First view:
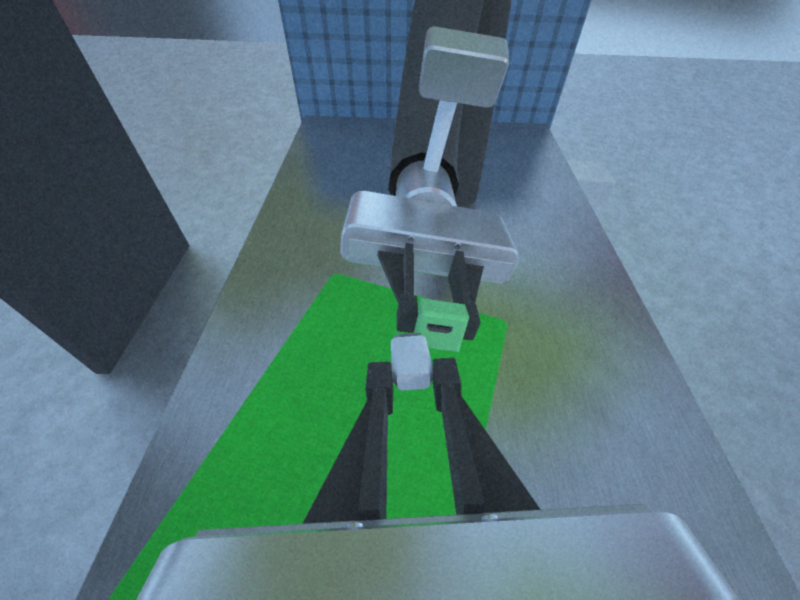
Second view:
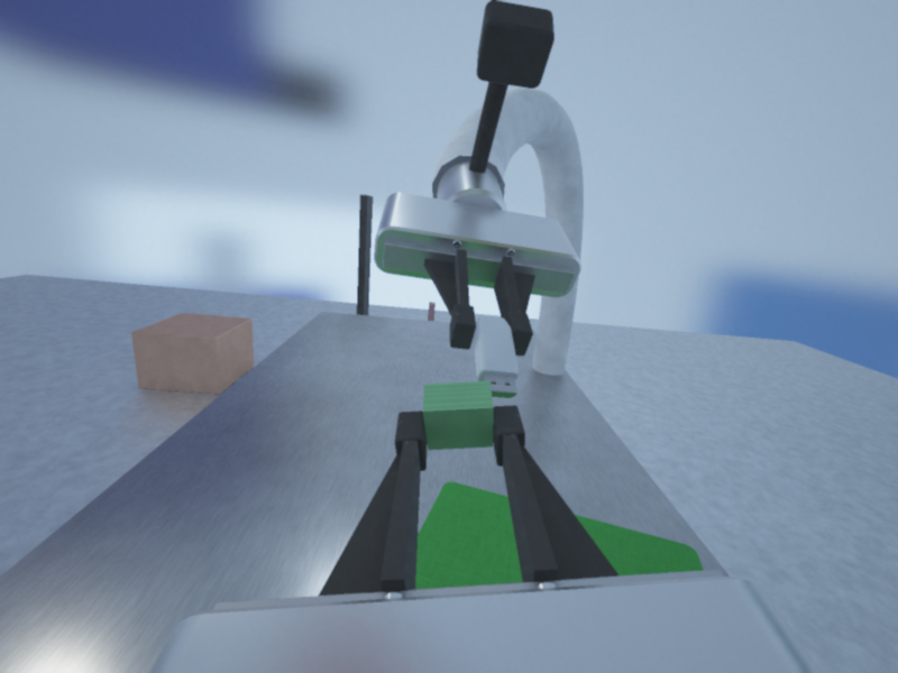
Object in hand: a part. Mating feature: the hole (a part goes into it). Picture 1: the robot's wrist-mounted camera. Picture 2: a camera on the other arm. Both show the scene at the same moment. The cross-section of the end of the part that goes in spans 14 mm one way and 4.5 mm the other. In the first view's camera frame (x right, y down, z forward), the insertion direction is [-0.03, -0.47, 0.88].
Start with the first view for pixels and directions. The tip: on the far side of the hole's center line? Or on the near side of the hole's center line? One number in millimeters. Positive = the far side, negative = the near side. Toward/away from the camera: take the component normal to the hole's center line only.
0.6

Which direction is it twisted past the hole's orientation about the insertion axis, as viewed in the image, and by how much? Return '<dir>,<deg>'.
counterclockwise,13

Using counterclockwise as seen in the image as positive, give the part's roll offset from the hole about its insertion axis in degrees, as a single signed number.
13

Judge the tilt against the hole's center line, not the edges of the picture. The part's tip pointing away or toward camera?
away

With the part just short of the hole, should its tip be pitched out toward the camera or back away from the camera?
Out toward the camera

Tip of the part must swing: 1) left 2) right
2

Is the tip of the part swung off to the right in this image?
No.
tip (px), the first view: (407, 337)
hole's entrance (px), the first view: (439, 328)
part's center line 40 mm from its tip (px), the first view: (413, 376)
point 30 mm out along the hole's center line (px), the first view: (446, 363)
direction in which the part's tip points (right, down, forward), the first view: [-0.05, -0.32, 0.94]
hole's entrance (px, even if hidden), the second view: (461, 393)
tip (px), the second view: (500, 394)
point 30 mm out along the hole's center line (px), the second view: (459, 347)
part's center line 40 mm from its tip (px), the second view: (491, 327)
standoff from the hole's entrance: 3.7 mm
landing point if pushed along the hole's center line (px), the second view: (501, 401)
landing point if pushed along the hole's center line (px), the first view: (407, 333)
